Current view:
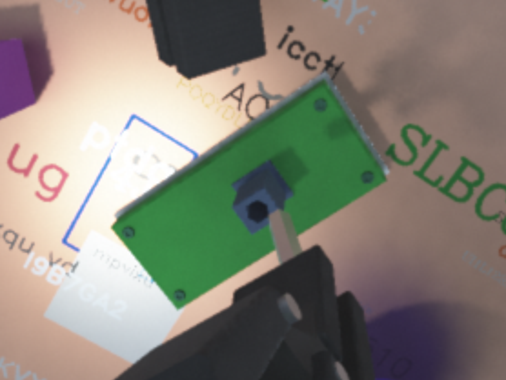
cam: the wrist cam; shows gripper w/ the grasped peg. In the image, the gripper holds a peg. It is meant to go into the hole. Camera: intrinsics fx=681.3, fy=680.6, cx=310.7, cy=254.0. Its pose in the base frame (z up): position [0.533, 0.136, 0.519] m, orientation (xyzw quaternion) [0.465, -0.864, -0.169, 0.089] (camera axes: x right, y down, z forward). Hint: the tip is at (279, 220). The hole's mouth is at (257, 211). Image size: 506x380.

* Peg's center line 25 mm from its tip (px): (290, 256)
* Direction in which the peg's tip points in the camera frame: [-0.16, -0.43, 0.89]
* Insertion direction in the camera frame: [0.00, -0.38, 0.93]
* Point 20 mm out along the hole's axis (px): (252, 231)
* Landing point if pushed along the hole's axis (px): (282, 194)
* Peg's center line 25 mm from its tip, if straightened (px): (274, 250)
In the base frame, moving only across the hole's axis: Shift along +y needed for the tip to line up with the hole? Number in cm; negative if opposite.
1.1
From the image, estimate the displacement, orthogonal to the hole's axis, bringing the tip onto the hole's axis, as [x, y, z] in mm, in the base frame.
[-0.2, 10.6, 0.0]
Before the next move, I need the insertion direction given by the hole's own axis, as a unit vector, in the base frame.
[0.00, 0.00, -1.00]
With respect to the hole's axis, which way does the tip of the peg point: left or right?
Left
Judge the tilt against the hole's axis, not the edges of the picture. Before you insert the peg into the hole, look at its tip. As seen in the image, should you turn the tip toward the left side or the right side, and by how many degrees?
The right side, 10 degrees
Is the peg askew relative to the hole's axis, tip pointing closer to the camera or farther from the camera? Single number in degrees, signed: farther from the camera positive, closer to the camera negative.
-2
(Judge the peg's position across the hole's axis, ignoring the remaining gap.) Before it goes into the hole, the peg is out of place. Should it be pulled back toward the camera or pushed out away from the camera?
Pushed out
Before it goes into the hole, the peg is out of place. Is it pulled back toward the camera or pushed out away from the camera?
Pulled back
